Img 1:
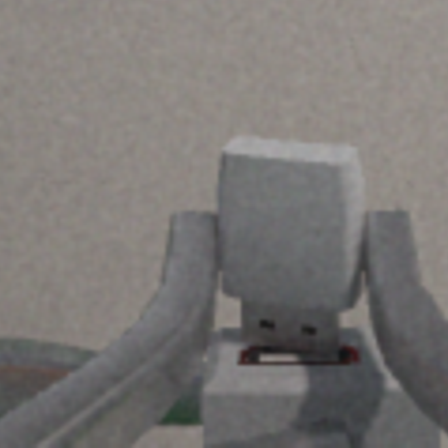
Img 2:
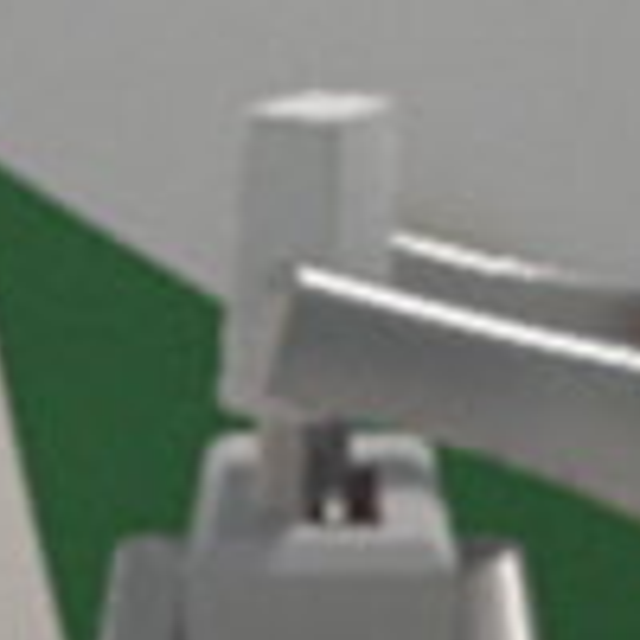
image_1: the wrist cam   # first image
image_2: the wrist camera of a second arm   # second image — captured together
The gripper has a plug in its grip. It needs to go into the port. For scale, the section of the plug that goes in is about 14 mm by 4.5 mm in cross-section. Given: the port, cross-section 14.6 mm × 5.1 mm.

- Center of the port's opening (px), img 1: (299, 353)
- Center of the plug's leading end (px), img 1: (293, 343)
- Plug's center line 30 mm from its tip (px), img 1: (289, 167)
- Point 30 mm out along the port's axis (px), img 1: (296, 171)
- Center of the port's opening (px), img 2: (333, 493)
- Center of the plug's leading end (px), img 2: (298, 492)
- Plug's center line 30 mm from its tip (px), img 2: (322, 138)
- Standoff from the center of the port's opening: 0.0004 m
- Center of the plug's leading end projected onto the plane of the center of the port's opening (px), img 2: (298, 497)
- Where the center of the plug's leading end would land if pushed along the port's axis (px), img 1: (293, 345)

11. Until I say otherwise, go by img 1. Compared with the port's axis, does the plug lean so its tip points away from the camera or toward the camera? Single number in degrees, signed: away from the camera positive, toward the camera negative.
4

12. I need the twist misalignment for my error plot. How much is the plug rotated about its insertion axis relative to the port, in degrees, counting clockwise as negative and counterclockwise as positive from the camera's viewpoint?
-17°

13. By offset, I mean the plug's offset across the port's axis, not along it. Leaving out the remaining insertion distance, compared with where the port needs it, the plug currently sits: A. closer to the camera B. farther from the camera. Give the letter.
B

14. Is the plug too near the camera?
No

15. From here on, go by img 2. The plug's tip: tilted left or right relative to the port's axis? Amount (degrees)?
Left, 4°

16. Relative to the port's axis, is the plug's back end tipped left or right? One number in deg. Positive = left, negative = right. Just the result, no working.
-4
